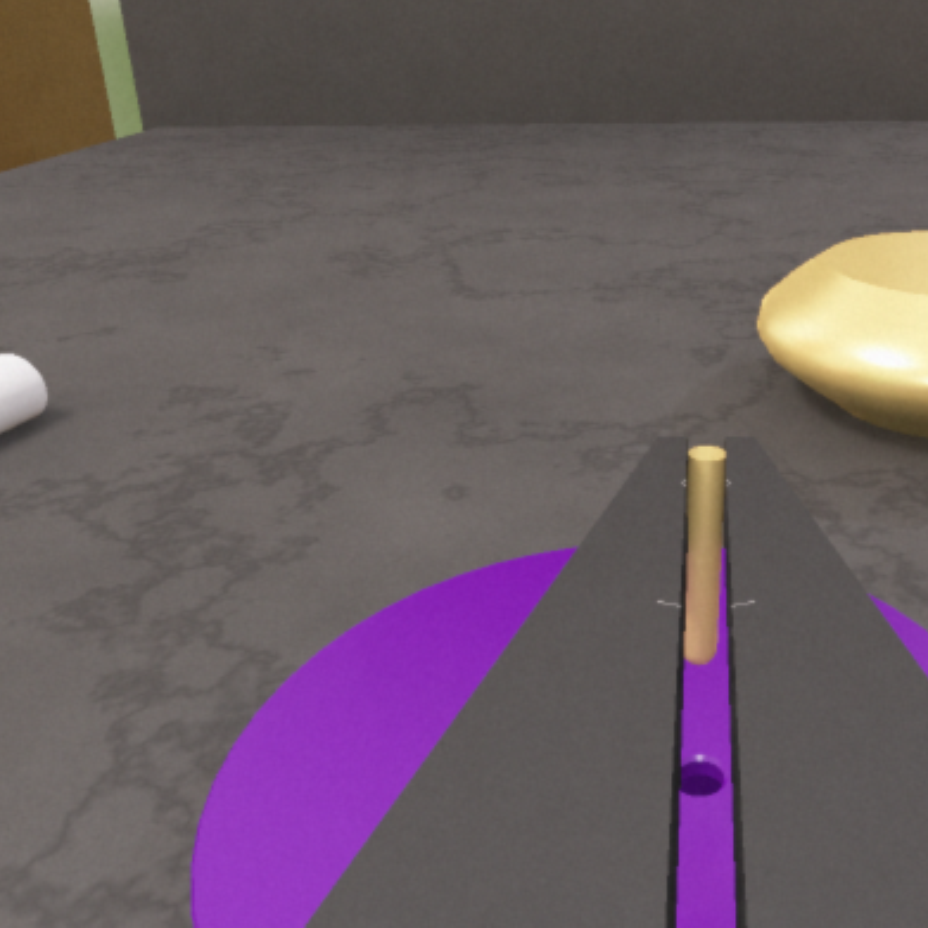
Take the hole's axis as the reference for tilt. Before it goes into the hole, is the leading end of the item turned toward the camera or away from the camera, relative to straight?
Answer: toward
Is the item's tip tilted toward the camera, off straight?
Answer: Yes.
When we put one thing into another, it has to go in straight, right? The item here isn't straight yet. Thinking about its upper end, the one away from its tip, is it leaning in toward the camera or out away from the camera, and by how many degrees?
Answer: Out away from the camera, 3.2 degrees.
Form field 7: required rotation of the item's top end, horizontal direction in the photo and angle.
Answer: Left, 2.3°
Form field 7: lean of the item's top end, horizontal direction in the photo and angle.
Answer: Right, 2.3°
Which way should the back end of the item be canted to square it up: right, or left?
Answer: It should be canted left.
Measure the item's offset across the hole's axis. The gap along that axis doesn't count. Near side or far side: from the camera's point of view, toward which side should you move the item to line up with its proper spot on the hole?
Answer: Near side
